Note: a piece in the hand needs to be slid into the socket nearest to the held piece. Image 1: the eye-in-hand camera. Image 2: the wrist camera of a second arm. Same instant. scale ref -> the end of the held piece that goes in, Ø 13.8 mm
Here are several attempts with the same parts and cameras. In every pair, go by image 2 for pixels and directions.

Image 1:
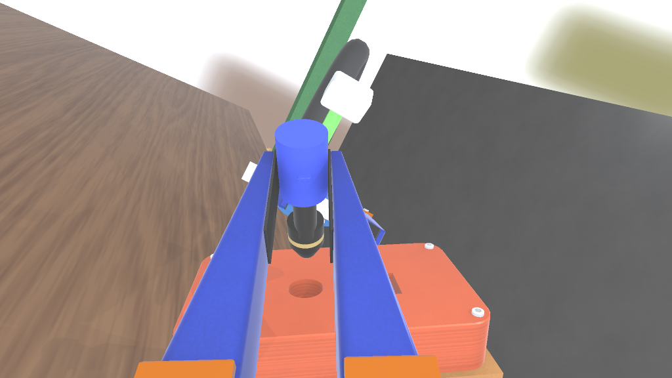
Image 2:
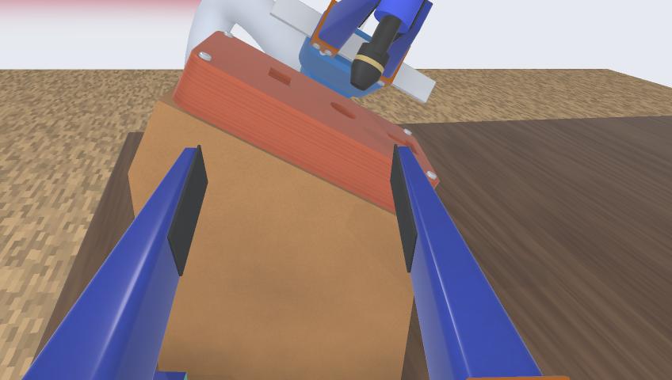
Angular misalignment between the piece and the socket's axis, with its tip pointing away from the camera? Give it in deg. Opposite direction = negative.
-22.3
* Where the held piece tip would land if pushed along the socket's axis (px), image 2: (342, 113)

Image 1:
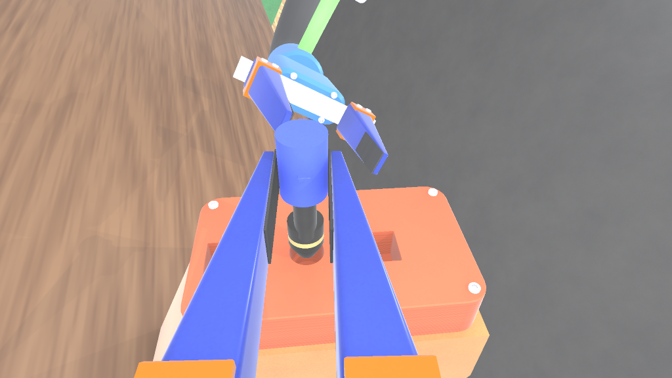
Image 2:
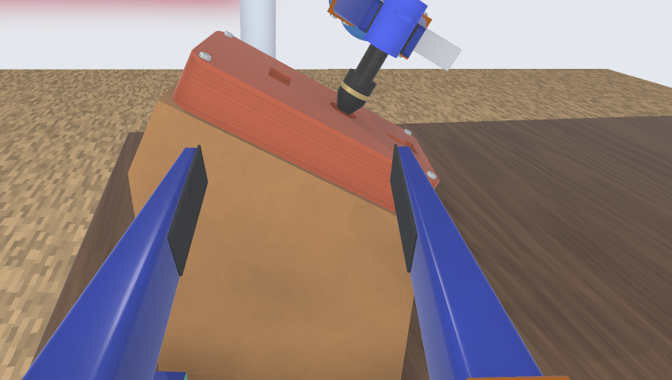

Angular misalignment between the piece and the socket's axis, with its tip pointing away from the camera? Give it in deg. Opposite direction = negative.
0.0
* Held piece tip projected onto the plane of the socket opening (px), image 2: (343, 110)

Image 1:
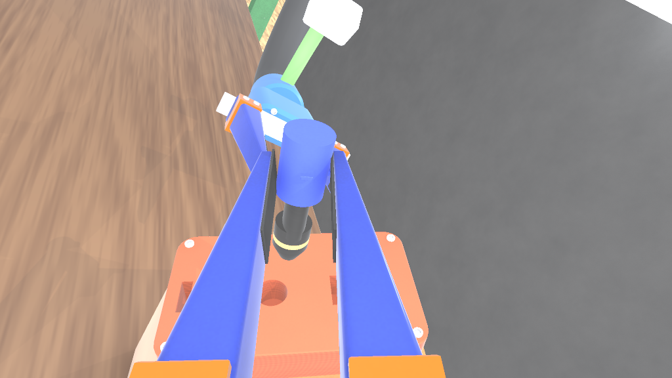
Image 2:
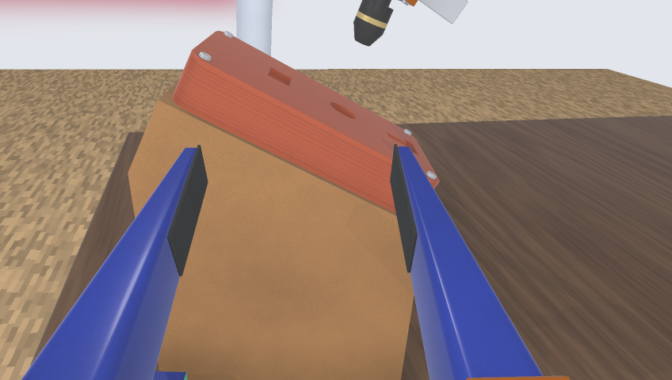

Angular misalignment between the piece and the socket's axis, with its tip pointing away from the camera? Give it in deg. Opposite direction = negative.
+2.6
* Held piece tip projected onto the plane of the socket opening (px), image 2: (329, 100)

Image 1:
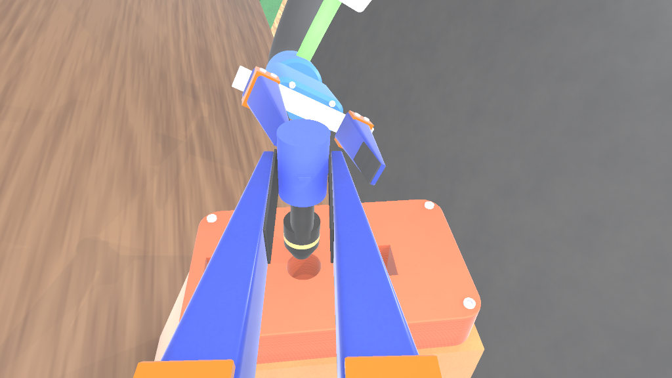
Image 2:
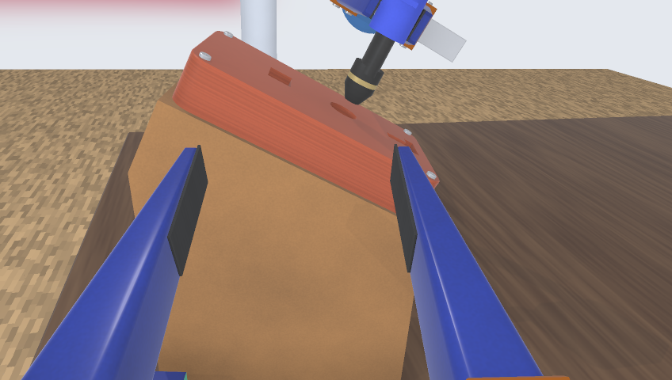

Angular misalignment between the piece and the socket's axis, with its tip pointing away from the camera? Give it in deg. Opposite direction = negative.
+1.6
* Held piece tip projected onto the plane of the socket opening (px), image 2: (344, 112)
